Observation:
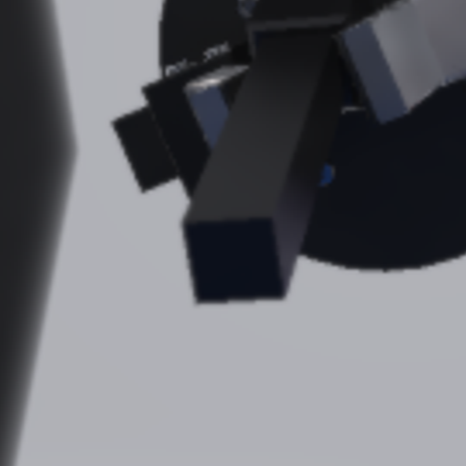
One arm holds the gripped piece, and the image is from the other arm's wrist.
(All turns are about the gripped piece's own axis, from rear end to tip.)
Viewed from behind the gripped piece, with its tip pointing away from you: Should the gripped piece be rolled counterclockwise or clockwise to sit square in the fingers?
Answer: clockwise
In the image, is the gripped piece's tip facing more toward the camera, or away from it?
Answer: toward
